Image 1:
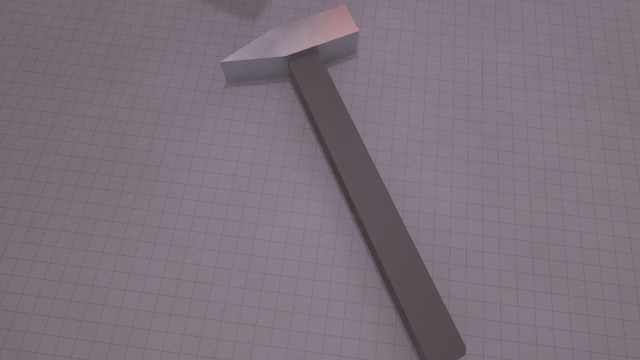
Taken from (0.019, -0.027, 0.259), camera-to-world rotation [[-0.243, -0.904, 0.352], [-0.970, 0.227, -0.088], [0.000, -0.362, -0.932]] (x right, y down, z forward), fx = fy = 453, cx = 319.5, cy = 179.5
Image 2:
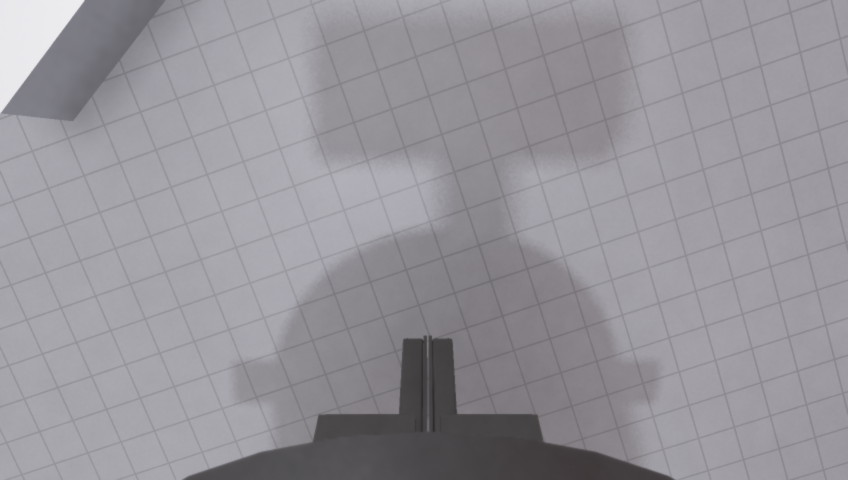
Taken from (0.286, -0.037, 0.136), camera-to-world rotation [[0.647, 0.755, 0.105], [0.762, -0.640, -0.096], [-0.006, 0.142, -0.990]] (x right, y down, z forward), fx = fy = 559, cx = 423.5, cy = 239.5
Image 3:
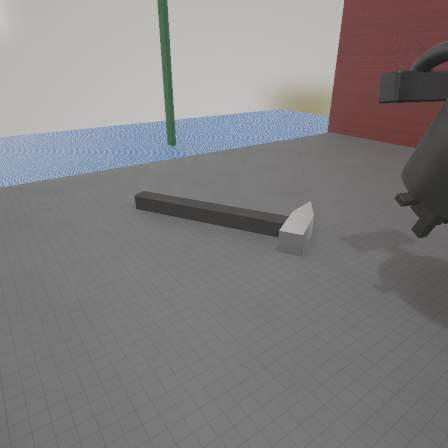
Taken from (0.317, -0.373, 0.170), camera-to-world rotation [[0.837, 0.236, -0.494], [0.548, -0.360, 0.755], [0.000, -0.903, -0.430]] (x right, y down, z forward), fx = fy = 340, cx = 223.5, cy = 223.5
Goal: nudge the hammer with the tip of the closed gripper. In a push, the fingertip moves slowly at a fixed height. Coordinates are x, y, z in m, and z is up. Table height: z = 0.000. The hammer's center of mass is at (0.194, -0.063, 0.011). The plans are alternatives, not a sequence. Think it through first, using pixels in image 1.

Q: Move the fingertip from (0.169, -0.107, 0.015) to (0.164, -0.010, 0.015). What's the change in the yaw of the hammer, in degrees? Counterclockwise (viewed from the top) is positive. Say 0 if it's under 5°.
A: Center of mass: (308, 63)
Path: (384, 77) to (234, 116)
Looking along the push, its line passes 0.027 m left of the center of mass.
Pushing on the left turns it clockwise.
Answer: -66

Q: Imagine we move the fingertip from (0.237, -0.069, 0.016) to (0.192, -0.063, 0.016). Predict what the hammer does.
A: Center of mass: (308, 63)
Path: (301, 4) to (308, 61)
The line of the push goes through the center of mass.
That leaves almost no lever to turn it.
Answer: It slides along with almost no turn.

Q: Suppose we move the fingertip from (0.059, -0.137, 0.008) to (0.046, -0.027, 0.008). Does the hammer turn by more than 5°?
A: Center of mass: (308, 63)
Path: (490, 231) to (308, 303)
Looking along the push, its line passes 0.142 m left of the center of mass.
Pushing on the left turns it clockwise.
Answer: Yes

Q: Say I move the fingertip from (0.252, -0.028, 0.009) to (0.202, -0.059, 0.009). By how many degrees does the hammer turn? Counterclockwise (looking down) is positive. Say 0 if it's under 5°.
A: Center of mass: (308, 63)
Path: (240, 7) to (299, 55)
Looking along the push, its line passes 0.001 m left of the center of mass.
That leaves almost no lever to turn it.
Answer: 0

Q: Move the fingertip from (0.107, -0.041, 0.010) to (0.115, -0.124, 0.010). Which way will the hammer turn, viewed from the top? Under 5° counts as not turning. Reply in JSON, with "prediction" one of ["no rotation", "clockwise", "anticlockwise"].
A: Center of mass: (308, 63)
Path: (306, 192) to (436, 149)
Looking along the push, its line passes 0.084 m right of the center of mass.
Pushing on the right turns it counterclockwise.
Answer: {"prediction": "anticlockwise"}
